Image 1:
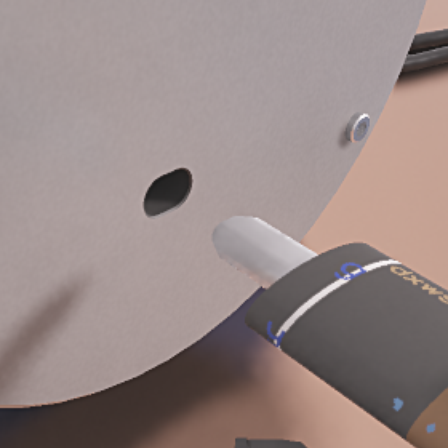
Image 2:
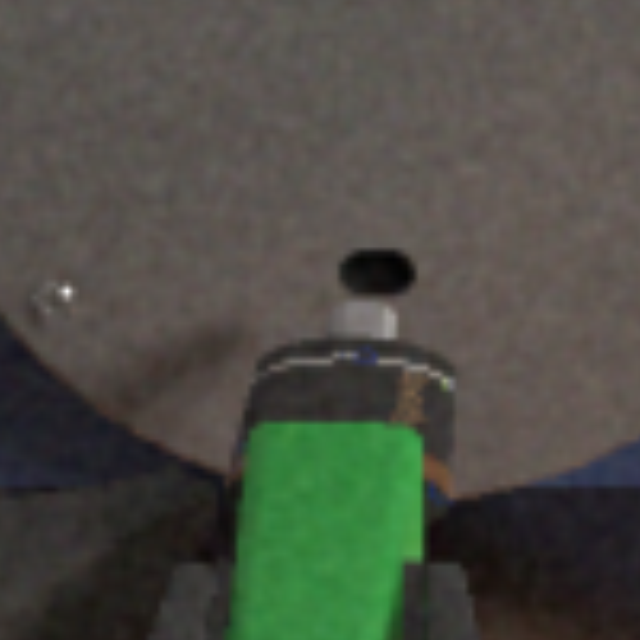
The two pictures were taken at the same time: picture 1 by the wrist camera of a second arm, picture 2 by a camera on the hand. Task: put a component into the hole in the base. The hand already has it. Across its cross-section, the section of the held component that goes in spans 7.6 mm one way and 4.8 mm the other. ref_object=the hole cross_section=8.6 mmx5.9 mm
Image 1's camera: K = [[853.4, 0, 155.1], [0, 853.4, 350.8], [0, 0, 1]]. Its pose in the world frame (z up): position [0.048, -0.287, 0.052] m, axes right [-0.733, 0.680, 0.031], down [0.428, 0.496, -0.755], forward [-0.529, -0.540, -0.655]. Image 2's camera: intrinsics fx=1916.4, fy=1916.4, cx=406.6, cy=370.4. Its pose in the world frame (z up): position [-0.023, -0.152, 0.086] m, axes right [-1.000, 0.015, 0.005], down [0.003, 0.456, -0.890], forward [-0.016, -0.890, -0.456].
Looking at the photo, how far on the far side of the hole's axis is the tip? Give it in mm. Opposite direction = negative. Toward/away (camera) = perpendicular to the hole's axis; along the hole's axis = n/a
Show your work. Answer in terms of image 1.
Image 1: tip at [226, 230], hole at [168, 193]
Image 2: tip at [364, 312], hole at [376, 274]
Let g be the gap along the axis, d the offset away from image 1's camera, and s the offset downward in image 1
s ≈ 0.3 mm
In image 1 it looks 8.7 mm out along the axis: 0.79 g + 0.61 d = 8.7
In image 2 it looks -1.4 mm across the axis (right is positive): 0.77 d - 0.64 s = -1.4
Solving: g = 12.2 mm, d = -1.6 mm
Answer: -1.6
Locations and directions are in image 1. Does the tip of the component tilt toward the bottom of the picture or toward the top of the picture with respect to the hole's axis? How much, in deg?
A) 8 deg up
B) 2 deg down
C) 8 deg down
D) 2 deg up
D
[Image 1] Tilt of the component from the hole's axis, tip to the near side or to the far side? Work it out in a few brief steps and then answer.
If it were straight, the component would be seen about 57° from end-on
It's seen about 54° from end-on
Its back end leans 57 - 54 = 3° to the near side, so its tip points to the far side
Answer: Far side
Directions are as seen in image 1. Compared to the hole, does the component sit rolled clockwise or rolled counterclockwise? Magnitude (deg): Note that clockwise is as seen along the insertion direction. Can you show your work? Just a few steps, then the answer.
Across its tip, its midline runs from [225, 241] to [228, 219]
Matched to the hole, that would run from [225, 241] to [228, 219]
So it's rolled about 0°
Answer: 0 deg
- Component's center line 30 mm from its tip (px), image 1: [419, 354]
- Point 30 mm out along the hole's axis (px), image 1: [345, 295]
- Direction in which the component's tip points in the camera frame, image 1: [-0.63, -0.52, 0.57]
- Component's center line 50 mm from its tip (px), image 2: [328, 551]
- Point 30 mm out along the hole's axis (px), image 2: [377, 392]
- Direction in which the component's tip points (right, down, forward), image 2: [0.05, -0.45, 0.89]
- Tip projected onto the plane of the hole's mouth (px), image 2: [365, 268]
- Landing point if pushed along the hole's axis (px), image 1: [161, 192]
